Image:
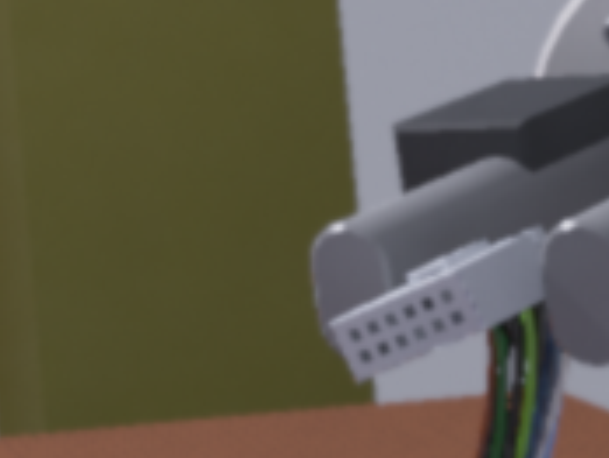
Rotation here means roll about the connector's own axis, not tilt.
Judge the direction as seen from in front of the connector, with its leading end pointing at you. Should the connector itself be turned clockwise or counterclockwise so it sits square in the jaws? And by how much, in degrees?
20° clockwise
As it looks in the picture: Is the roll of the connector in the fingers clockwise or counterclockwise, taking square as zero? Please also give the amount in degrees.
20° counterclockwise
